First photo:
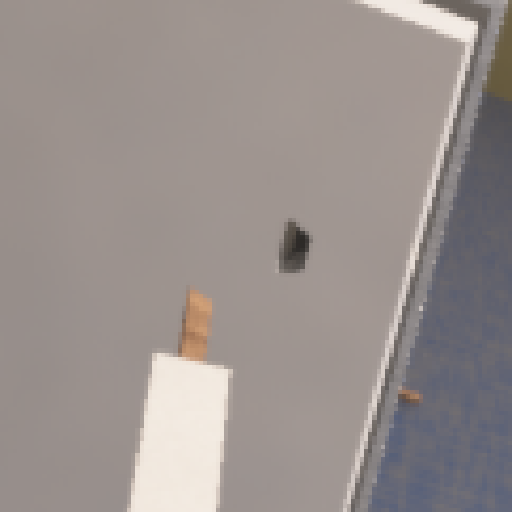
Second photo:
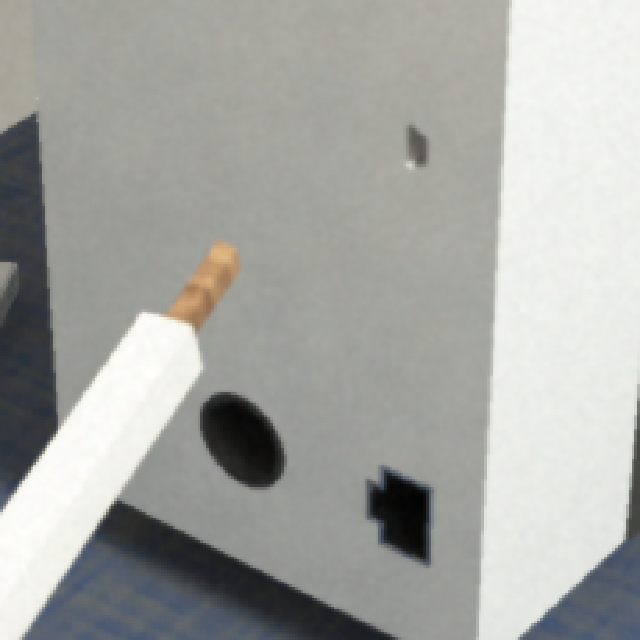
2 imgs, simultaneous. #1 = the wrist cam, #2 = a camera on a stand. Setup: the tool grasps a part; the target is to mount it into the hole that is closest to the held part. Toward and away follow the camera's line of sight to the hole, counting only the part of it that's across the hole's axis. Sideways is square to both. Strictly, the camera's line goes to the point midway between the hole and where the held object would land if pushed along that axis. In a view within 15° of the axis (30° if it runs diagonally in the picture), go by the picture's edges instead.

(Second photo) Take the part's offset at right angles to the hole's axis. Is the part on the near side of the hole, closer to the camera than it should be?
No
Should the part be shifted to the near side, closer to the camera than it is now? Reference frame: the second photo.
Yes
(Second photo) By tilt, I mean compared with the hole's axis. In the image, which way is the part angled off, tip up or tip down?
Tip up
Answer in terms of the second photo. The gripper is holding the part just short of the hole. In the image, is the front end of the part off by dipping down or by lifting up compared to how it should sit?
up
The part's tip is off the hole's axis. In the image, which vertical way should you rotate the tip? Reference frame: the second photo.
Down
